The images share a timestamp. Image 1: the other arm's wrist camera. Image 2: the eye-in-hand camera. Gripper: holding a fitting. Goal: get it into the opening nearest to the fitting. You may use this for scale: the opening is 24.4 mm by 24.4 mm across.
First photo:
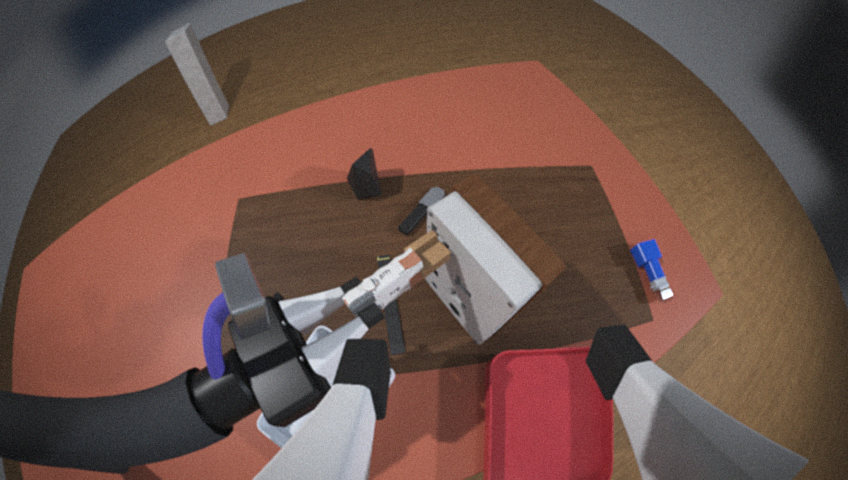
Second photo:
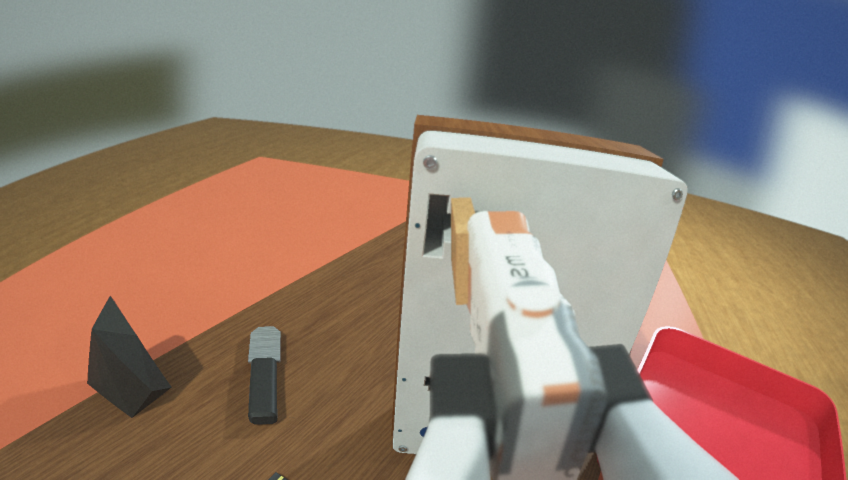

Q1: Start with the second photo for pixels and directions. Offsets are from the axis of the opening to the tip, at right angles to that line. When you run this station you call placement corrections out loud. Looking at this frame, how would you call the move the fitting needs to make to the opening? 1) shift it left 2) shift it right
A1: 1

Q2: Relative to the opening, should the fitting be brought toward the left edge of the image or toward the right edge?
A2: It should be brought toward the left edge.

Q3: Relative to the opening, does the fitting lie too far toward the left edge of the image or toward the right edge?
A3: It lies too far toward the right edge.

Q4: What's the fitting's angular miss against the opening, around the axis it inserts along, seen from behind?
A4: 7 degrees counterclockwise

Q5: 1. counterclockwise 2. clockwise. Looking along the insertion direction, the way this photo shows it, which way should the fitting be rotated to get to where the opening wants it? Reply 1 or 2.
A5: 2

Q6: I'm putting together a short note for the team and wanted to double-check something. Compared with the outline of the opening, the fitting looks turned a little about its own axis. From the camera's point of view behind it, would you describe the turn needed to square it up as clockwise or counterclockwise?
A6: Clockwise
